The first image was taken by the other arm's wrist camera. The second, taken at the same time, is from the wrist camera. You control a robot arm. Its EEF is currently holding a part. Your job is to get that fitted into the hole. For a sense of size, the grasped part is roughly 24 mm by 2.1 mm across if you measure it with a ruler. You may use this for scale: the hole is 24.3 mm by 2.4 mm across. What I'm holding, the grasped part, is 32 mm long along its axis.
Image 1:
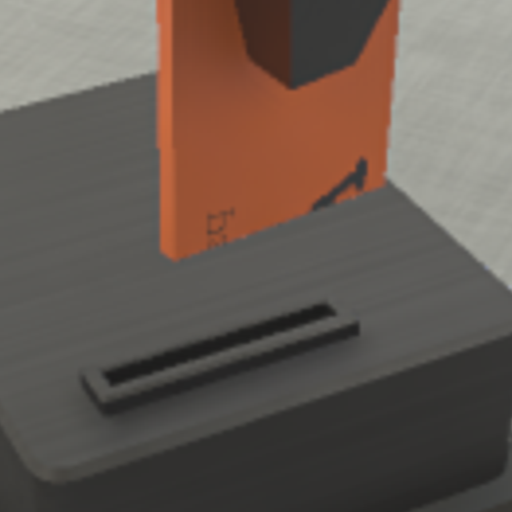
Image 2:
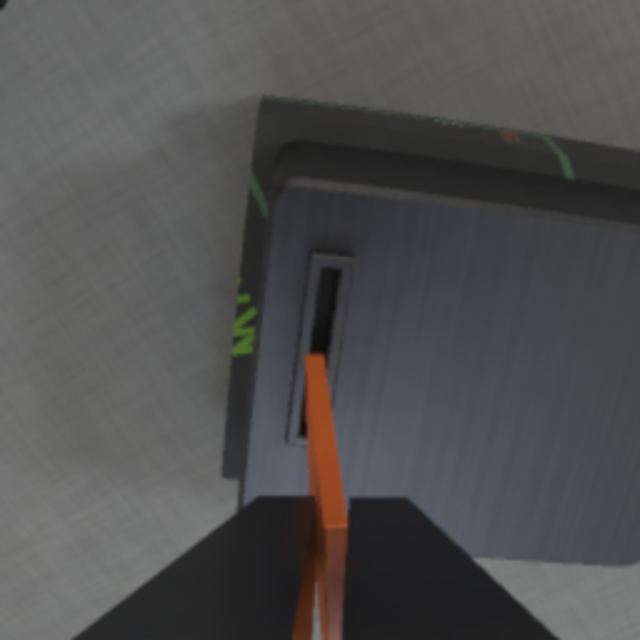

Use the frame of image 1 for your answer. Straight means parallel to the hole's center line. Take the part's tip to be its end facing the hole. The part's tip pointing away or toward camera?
toward
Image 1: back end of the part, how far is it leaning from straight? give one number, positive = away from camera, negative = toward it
+4°
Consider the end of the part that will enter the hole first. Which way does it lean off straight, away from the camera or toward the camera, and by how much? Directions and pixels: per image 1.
Toward the camera, 4°
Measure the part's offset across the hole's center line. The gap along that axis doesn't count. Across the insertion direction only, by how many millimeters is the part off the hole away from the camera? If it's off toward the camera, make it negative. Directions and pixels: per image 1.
+3.0 mm
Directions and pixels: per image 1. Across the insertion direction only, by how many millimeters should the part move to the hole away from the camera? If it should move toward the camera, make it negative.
-3.0 mm
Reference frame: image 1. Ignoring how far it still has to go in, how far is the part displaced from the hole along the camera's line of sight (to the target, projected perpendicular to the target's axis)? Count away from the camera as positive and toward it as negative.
+3.0 mm
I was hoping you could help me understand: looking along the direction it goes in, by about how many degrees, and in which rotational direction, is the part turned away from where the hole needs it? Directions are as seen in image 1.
8° counterclockwise
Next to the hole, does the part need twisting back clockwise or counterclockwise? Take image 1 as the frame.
clockwise
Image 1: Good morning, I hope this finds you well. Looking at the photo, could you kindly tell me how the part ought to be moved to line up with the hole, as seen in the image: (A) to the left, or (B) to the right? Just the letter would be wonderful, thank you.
A
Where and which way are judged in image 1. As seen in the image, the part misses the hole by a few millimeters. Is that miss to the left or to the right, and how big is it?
To the right, 4.8 mm
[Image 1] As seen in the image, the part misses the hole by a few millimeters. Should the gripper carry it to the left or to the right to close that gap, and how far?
To the left, 4.8 mm
